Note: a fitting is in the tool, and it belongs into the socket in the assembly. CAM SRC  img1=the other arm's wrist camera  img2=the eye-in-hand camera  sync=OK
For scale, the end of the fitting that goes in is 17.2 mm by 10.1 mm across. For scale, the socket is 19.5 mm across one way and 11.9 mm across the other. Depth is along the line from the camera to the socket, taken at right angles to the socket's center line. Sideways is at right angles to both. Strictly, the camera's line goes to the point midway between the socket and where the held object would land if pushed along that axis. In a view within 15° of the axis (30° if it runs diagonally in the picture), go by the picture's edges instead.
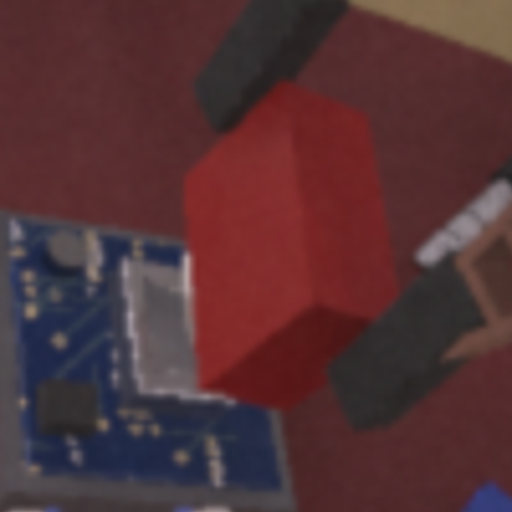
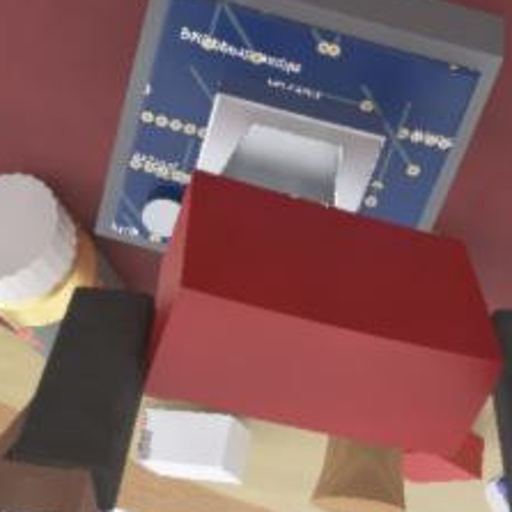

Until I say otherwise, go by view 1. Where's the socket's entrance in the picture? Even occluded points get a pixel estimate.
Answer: (180, 328)
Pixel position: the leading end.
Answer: (211, 311)
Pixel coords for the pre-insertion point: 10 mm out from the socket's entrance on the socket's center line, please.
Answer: (206, 298)
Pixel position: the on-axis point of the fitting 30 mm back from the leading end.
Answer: (321, 216)
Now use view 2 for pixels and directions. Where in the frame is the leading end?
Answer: (310, 229)
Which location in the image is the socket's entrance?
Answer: (285, 167)
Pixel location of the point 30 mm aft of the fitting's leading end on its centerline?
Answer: (323, 356)
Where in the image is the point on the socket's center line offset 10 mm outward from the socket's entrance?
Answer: (282, 203)
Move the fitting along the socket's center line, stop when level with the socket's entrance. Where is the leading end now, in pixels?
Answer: (312, 181)
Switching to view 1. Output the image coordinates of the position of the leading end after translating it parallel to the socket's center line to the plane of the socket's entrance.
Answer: (177, 350)
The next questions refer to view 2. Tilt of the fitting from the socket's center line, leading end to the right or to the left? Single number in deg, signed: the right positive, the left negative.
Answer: -4
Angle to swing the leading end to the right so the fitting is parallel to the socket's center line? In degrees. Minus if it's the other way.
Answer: 4
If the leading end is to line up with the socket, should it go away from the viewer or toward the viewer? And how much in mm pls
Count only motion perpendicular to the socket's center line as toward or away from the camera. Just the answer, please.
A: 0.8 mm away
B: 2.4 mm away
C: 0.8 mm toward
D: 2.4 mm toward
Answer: D
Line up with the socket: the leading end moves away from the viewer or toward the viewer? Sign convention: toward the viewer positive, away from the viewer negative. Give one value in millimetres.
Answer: 2.4
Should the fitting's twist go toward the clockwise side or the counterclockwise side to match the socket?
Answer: counterclockwise
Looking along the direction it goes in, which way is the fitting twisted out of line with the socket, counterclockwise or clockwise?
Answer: It's twisted 3° clockwise out of line.
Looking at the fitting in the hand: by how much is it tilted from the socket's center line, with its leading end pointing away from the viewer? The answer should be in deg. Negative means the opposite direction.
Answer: 5
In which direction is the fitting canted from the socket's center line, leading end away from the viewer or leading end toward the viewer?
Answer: away
